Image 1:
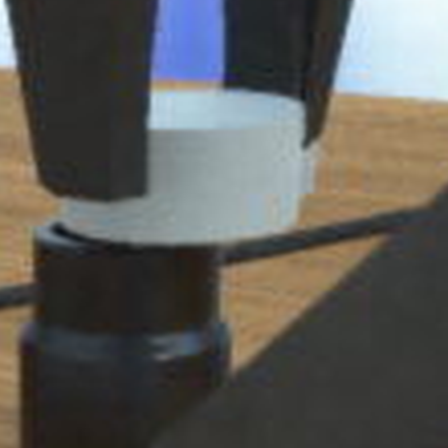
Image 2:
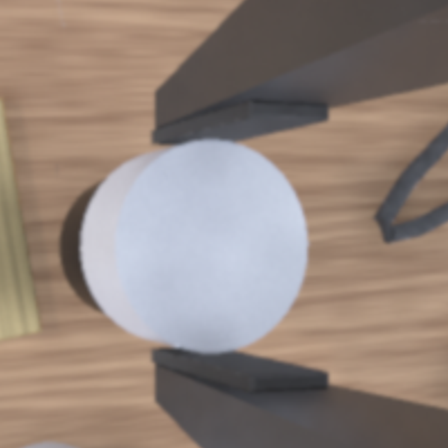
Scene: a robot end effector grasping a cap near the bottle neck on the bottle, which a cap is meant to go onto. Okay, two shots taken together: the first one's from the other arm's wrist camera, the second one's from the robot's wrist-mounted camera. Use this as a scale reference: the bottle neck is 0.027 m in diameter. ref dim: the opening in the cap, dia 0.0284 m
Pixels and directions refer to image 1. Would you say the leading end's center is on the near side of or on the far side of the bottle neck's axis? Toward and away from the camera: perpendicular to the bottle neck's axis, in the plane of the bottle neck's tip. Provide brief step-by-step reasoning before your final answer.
Image 1: leading end at (177, 219), bottle neck at (127, 228)
Image 2: leading end at (170, 246), bottle neck at (210, 247)
Let g be the gap along the axis, d the offset away from image 1's camera, and s the offset to the right in image 1
s ≈ 7.0 mm
In image 1 it looks 1.1 mm out along the axis: 0.98 g + 0.21 d = 1.1
In image 2 it looks -0.1 mm across the axis (down is positive): 0.8 d + 0.59 s = -0.1
Solving: g = 2.3 mm, d = -5.3 mm
=> Near side
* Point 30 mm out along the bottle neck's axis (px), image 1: (132, 9)
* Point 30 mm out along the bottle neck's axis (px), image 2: (313, 247)
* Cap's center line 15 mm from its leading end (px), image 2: (214, 246)
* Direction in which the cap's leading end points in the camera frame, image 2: [-0.26, 0.00, 0.97]
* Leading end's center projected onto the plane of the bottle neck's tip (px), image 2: (164, 246)
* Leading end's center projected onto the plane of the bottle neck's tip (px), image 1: (176, 235)
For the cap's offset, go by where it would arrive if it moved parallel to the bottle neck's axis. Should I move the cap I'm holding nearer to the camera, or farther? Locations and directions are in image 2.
I should move it farther.
